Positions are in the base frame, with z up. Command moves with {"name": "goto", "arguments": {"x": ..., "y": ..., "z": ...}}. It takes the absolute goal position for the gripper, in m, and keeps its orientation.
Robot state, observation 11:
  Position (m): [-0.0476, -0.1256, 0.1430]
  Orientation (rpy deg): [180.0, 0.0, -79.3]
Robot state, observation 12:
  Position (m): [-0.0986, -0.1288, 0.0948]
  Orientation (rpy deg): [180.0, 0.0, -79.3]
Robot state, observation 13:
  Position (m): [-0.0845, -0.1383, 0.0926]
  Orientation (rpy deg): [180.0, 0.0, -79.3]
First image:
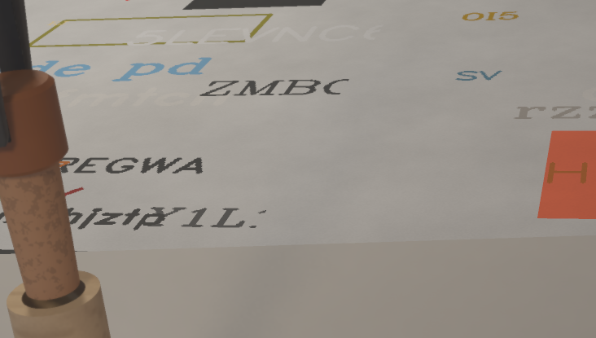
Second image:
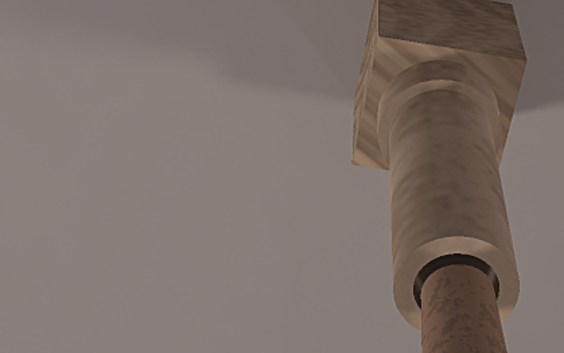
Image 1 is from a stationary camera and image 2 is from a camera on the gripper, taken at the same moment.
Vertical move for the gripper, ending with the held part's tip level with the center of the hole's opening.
{"name": "goto", "arguments": {"x": -0.0845, "y": -0.1383, "z": 0.0911}}

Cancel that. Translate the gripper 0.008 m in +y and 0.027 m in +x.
{"name": "goto", "arguments": {"x": -0.0575, "y": -0.1303, "z": 0.0926}}
